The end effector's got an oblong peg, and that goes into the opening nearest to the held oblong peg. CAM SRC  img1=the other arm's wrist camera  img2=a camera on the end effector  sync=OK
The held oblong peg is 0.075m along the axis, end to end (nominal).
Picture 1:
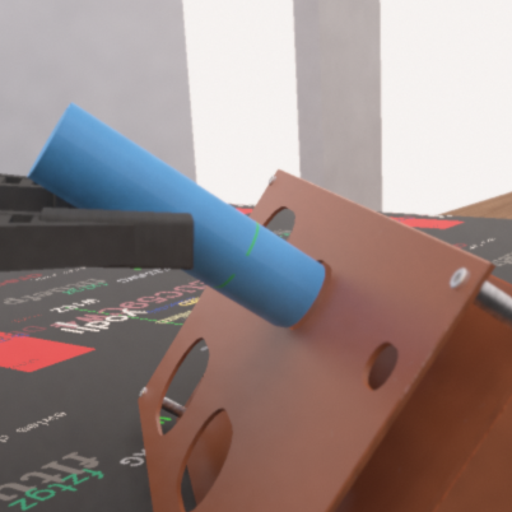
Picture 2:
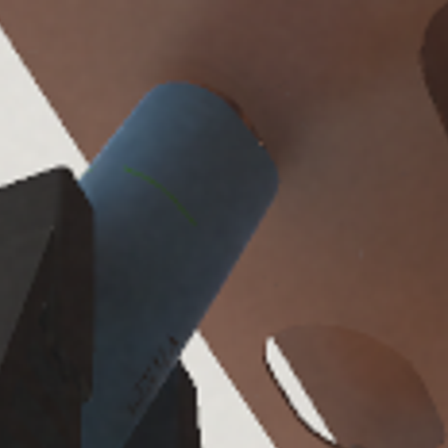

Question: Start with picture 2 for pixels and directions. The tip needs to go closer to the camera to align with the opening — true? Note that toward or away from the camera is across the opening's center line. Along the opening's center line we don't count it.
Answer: no

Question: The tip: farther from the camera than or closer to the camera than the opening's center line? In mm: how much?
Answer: 2.1 mm closer

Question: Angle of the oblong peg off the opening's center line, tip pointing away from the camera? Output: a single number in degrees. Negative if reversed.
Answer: 0.6

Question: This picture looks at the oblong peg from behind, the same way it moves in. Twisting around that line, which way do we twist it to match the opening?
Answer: Clockwise.

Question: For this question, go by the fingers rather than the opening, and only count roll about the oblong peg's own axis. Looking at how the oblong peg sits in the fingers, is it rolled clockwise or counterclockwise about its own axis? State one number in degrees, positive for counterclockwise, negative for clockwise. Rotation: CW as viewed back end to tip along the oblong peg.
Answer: 18.7
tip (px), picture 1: (297, 295)
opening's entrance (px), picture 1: (306, 294)
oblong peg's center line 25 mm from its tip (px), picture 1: (221, 248)
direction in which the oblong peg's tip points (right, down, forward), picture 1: [0.79, 0.46, 0.41]
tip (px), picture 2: (209, 149)
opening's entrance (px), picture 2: (210, 147)
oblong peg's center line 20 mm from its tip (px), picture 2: (154, 229)
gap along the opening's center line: 2.5 mm
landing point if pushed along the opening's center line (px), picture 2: (214, 139)
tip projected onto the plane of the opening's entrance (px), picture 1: (304, 300)

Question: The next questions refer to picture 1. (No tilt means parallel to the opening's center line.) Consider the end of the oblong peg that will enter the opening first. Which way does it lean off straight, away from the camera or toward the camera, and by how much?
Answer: Away from the camera, 2.2°

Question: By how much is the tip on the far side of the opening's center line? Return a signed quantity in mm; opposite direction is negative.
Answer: -1.3

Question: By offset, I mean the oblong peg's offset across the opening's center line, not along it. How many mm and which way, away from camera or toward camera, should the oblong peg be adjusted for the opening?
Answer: 1.3 mm away from the camera.
